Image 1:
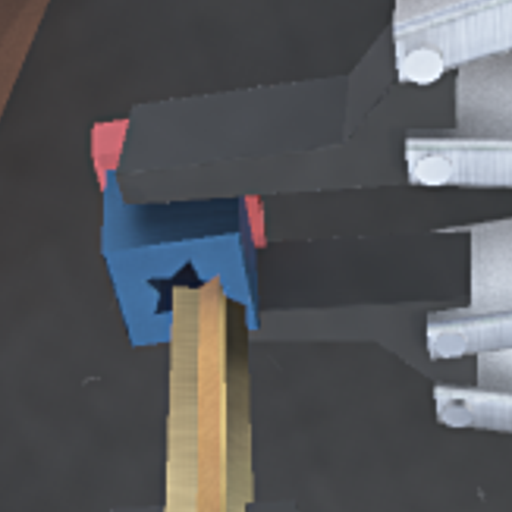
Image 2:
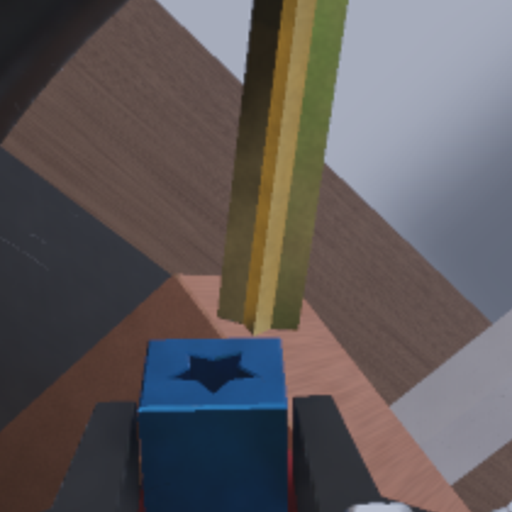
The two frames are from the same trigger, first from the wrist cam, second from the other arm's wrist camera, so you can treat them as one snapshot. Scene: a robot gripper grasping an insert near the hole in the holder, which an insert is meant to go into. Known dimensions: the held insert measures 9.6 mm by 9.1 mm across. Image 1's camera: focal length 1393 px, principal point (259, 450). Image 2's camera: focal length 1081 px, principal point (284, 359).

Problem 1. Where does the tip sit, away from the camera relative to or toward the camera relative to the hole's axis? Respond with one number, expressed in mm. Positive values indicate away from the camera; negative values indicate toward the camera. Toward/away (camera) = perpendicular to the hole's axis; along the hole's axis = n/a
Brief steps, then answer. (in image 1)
Image 1: tip at (206, 305), hole at (183, 294)
Image 2: tip at (258, 319), hole at (213, 369)
Let g be the gap along the axis, d the offset away from image 1's camera, and s the offset to the right in image 1
s ≈ 2.9 mm
In image 1 it looks 1.4 mm out along the axis: 0.68 g + 0.73 d - 0.01 s = 1.4
In image 2 it looks 5.4 mm across the axis (right is positive): -0.98 d - 0.19 s = 5.4
Solving: g = 8.6 mm, d = -6.1 mm
Answer: -6.1
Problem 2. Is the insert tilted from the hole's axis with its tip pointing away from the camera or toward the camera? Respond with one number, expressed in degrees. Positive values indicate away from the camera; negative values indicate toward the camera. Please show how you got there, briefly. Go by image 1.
If it were straight, the insert would be seen about 44° from end-on
It's seen about 36° from end-on
Its rear end leans 44 - 36 = 8° toward the camera, so its tip points away from the camera
Answer: 8
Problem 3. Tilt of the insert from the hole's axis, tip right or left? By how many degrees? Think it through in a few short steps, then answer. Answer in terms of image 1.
Tip at (206, 305)
30 mm back along its center line: (205, 468)
If it were straight, that would be at (212, 491)
The difference has a component of 6.2 px left
At about 9.06 px/mm, that's 6.2 / 9.06 = 0.7 mm
Its rear end leans asin(0.7 / 30) = 1° that way, so its tip points right
Answer: Right, 1°
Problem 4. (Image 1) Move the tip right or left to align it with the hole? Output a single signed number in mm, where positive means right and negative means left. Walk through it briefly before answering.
Tip at (206, 305), hole at (183, 294)
Gap along the axis ≈ 8.6 mm
Pushed straight in, it lands at (205, 258)
Its miss has a component of 22.2 px right
Scale that way ≈ 7.64 px/mm
Offset = 22.2 / 7.64 = 2.9 mm
Answer: -2.9
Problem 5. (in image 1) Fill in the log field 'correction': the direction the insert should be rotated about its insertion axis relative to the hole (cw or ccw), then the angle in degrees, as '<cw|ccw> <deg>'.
ccw 9
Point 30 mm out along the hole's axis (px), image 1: (186, 467)
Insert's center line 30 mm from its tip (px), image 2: (293, 61)
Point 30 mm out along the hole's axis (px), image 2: (206, 130)
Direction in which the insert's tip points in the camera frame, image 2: [-0.13, 0.88, 0.46]
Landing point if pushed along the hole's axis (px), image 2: (259, 384)
